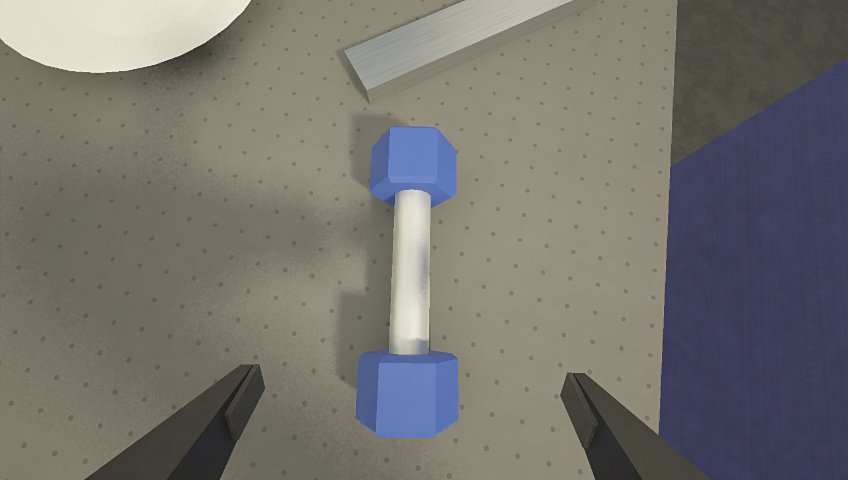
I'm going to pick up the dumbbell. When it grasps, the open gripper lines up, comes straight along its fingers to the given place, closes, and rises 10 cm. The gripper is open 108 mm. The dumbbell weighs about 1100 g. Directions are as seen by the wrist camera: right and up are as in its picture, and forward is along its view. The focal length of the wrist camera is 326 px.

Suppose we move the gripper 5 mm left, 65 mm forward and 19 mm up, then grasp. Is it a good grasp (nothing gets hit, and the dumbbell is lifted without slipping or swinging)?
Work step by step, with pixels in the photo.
Open fingertips: (310, 293) and (503, 299)
Their height above the table: 47 mm
Way in: clear.
Between the pads: nothing. They close 8 mm short of it.
Answer: No
